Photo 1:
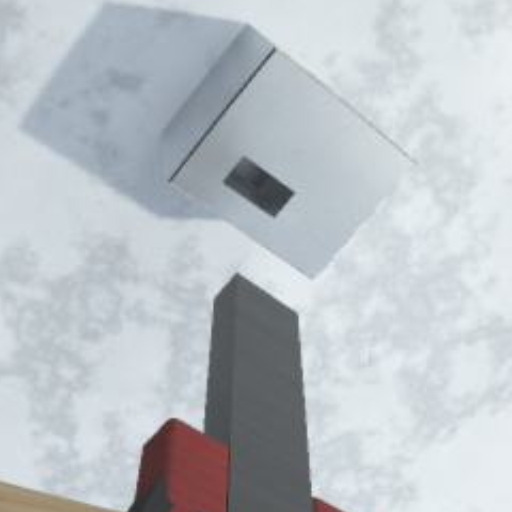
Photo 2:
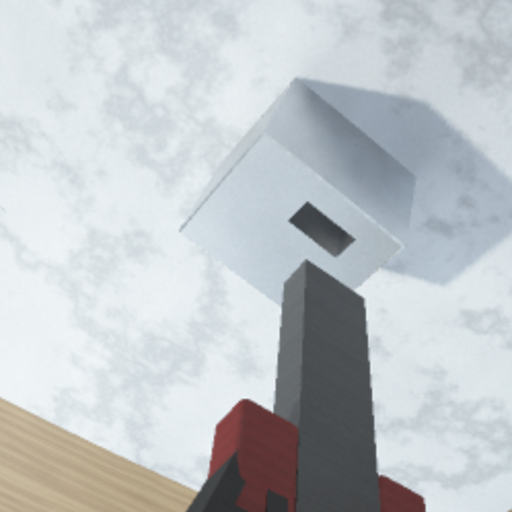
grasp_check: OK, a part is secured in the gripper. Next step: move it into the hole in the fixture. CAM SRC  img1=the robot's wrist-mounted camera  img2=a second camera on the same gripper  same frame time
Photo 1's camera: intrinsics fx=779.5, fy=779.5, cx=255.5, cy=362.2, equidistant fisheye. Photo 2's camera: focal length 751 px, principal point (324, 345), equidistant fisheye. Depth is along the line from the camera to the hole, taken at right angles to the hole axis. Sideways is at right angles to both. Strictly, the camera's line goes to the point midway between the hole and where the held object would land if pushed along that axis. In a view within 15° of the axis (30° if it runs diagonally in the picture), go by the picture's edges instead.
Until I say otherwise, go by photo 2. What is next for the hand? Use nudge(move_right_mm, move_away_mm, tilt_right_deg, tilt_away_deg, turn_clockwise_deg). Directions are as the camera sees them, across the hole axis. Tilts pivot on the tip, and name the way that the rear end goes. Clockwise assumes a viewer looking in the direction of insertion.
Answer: nudge(-4.5, 11.3, -8, 6, 1)
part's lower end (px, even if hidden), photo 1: (256, 303)
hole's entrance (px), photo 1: (259, 187)
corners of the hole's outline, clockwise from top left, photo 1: (243, 155), (295, 192), (274, 218), (222, 182)
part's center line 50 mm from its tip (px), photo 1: (256, 493)
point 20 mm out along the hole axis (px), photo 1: (275, 220)
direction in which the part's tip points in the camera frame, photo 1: [0.00, -0.60, 0.80]
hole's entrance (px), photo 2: (321, 230)
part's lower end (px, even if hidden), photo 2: (324, 289)
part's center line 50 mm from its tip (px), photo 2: (324, 472)
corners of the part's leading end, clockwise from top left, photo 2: (306, 260), (360, 297), (341, 316), (288, 281)
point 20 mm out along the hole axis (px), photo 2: (306, 276)
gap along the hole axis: 37 mm
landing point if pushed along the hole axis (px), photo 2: (351, 198)
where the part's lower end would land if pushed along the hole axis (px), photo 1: (229, 228)
